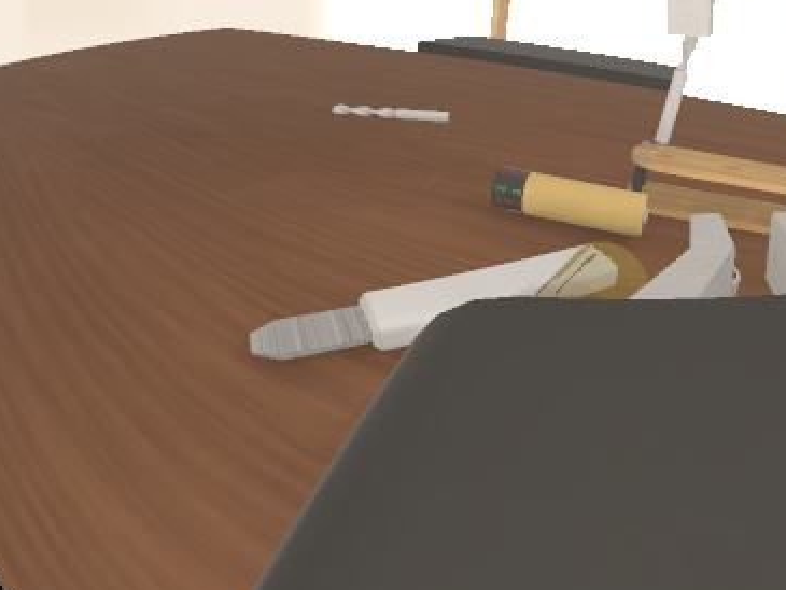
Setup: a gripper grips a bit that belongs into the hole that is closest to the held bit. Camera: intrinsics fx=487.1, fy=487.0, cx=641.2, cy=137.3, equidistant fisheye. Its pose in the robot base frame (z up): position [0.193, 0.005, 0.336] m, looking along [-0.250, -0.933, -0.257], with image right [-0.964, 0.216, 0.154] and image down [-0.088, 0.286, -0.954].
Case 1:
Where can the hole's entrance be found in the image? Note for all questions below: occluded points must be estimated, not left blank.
[660, 154]
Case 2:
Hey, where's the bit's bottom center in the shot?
[661, 142]
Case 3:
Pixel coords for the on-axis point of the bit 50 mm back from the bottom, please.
[689, 46]
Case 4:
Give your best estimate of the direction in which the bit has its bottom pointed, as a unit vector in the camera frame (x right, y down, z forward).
[-0.26, 0.93, 0.27]
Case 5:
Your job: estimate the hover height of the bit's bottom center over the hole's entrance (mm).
3.3 mm
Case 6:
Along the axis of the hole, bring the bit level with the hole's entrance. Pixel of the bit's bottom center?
[660, 148]
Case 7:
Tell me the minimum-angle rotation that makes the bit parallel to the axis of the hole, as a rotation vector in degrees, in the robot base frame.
[2, 6, 0]
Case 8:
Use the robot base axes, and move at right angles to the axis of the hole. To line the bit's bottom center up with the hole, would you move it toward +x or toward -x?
+x
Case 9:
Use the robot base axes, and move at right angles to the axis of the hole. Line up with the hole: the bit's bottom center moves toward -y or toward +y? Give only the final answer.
+y
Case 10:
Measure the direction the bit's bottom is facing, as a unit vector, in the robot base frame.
[0.10, -0.04, -0.99]
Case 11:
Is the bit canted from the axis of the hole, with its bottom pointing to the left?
yes
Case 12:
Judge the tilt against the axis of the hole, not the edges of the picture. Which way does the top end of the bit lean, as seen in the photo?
Right
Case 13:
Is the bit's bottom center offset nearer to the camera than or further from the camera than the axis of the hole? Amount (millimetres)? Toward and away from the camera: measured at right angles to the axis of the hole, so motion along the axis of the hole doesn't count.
Hard to tell from this view: probably between 3.0 mm further and 19.0 mm further. A closer look or another angle would help.
